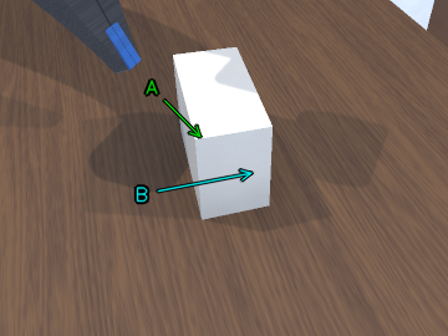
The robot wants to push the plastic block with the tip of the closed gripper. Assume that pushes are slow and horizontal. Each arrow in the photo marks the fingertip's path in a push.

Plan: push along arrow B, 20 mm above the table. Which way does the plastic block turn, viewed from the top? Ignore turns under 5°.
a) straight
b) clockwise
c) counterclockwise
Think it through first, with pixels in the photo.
The push goes from (157, 191) to (251, 173).
In the photo, it goes mostly right.
The center of mass is at (220, 129). Projected to the push's height, it's at (220, 140).
The push's line passes below the center of mass.
Pushing right, below the center of mass, turns it counterclockwise.
Answer: c
